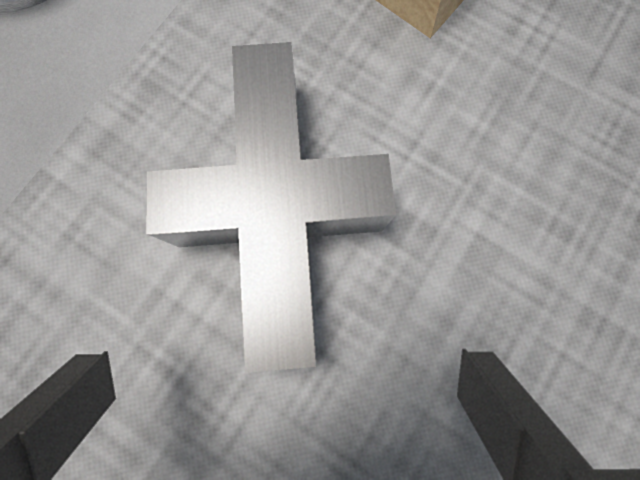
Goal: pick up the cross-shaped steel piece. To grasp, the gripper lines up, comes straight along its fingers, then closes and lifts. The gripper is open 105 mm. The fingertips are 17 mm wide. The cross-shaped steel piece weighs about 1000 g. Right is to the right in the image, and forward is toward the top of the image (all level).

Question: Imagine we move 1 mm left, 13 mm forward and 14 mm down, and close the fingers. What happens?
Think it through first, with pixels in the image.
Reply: Open fingertips: (136, 326) and (437, 324)
Their height above the table: 25 mm
Way in: clear.
The fingers overlap it by 8 mm from their tips.
Width at the pads: 25 mm
Once gripped, the pads press on it about 5° from head-on.
Weight: about 1000 g
Center of mass: (275, 204)
That's more twist than the pads can resist.
Answer: It swings in the fingers, since they grip too far from its center of mass.
